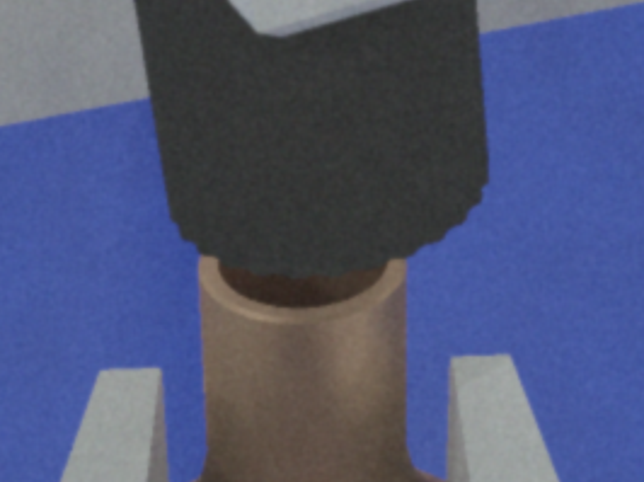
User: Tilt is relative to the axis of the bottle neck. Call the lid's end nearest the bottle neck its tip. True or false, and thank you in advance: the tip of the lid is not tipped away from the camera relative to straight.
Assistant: False
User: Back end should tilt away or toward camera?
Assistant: away
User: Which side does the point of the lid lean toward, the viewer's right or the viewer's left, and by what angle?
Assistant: The viewer's right, 5°
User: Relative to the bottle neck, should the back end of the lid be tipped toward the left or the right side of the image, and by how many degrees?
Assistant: Toward the right side, 5 degrees
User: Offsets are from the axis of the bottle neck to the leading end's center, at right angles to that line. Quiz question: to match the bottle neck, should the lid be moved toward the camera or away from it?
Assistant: Away from it
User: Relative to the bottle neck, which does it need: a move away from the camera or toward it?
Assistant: away
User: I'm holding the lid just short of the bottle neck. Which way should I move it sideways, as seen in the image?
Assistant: Left.
